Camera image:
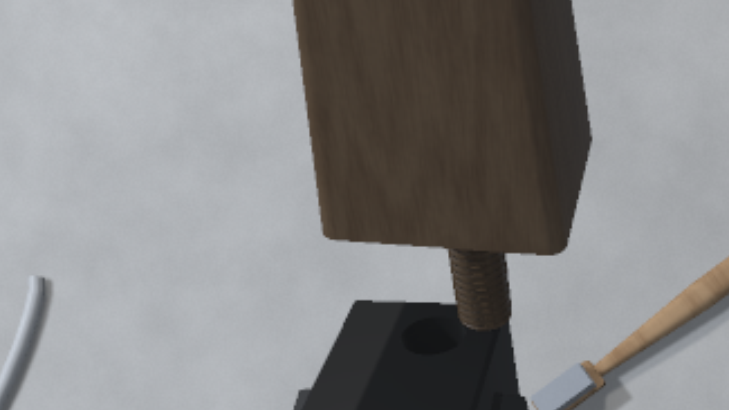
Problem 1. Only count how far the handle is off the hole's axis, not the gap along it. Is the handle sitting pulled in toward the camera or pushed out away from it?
Pushed out away from the camera, 2.6 mm.
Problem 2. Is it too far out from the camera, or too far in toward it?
Too far out from the camera, 2.6 mm.
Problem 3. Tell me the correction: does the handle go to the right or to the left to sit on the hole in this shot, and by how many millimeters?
To the left, 8.0 millimeters
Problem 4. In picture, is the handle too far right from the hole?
Yes
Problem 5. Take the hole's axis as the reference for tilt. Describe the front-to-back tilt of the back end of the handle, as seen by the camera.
Leaning toward the camera
